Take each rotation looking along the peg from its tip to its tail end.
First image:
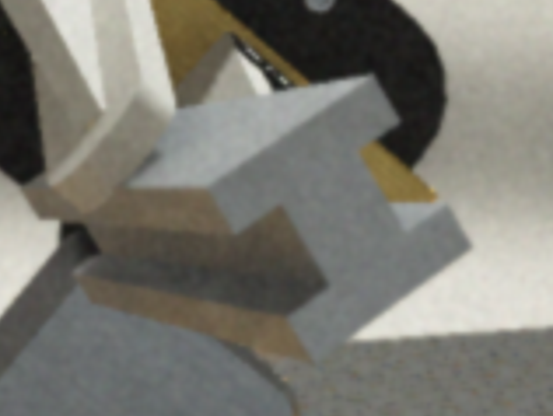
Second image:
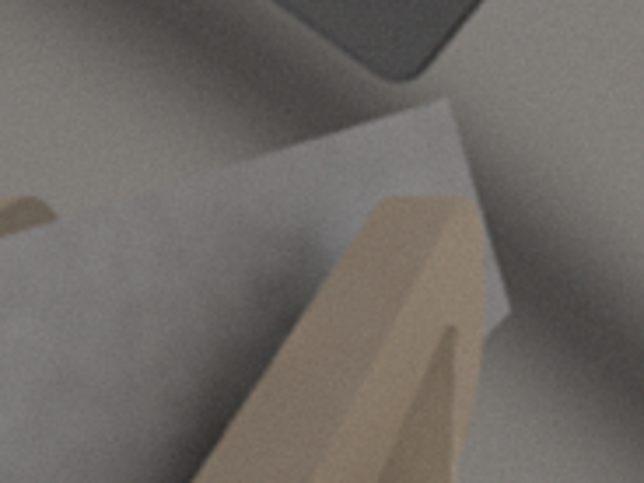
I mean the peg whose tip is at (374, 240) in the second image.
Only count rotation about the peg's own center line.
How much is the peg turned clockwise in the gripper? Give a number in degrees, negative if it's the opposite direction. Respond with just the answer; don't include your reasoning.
19
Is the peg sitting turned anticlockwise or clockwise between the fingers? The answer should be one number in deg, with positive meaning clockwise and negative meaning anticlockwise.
19
